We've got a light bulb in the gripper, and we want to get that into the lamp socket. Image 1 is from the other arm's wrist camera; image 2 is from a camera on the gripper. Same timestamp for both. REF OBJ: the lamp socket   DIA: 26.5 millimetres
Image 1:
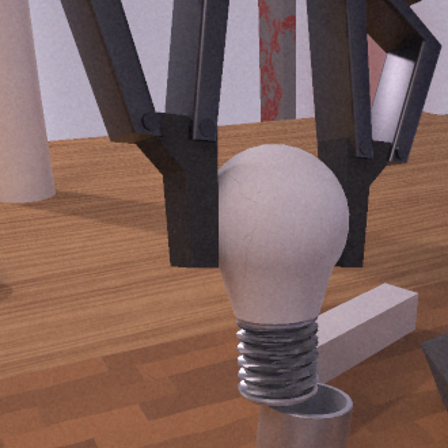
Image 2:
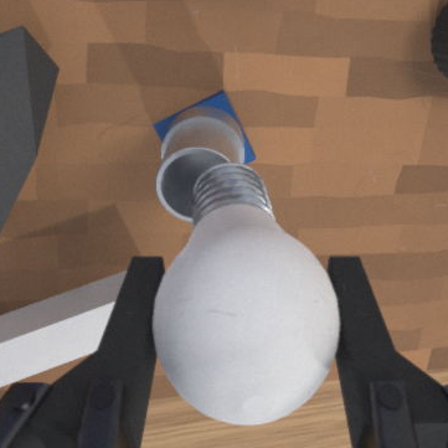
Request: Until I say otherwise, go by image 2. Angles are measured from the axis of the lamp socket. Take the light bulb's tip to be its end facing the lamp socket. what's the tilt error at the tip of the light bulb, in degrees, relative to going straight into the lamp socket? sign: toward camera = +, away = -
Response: +4°
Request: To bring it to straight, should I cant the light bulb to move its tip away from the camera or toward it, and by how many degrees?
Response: Tip away from the camera, 4°
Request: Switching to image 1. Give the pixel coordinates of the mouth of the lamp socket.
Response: (307, 397)
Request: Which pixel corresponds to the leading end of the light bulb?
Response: (278, 391)
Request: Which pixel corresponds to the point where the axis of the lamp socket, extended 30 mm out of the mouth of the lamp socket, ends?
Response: (317, 309)
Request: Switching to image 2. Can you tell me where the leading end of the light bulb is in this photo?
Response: (229, 192)
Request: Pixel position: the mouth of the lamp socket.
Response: (198, 187)
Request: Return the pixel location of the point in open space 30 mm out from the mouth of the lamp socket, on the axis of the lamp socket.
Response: (190, 235)
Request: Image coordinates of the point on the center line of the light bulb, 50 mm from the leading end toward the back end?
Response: (244, 303)
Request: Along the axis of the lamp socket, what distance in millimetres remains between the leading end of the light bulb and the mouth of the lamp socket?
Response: 3.5 mm
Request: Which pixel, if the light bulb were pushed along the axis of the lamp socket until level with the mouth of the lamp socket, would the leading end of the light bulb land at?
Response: (229, 187)
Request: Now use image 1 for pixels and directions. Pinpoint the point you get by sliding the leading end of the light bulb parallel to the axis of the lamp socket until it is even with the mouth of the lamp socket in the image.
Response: (277, 401)
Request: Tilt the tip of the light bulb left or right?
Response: Left
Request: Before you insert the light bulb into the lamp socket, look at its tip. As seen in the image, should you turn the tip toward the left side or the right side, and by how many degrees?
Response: The left side, 6 degrees
